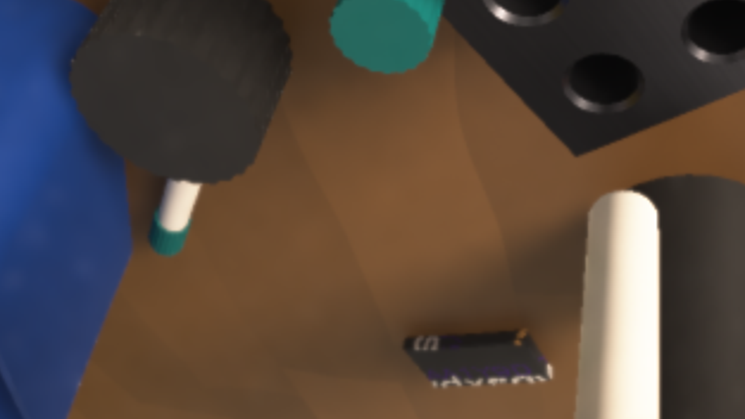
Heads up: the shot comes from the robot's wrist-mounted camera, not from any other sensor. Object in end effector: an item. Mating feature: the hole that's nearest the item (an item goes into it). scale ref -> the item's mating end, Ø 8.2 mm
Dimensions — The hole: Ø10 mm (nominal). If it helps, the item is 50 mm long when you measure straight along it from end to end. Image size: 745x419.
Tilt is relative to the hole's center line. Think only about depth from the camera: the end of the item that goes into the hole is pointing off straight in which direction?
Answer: Away from the camera
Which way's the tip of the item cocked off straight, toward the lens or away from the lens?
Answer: Away
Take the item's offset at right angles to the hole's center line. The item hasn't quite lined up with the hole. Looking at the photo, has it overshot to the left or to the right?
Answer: It has overshot to the right.
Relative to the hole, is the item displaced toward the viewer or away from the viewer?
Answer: Toward the viewer
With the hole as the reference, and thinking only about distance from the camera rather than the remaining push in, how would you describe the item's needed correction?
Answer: Further from the camera
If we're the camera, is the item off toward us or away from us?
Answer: toward us
